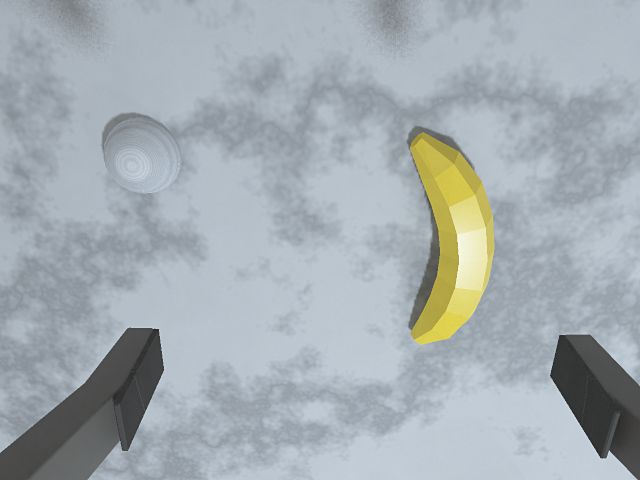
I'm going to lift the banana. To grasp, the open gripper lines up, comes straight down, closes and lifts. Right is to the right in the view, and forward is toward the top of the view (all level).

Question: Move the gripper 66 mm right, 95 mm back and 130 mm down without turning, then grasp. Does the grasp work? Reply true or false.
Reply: false

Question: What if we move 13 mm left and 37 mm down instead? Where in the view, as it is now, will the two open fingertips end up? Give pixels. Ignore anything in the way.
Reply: (155, 283) and (471, 288)

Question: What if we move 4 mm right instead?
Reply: (178, 349) and (570, 355)

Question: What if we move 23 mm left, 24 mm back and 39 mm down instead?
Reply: (138, 341) and (434, 345)
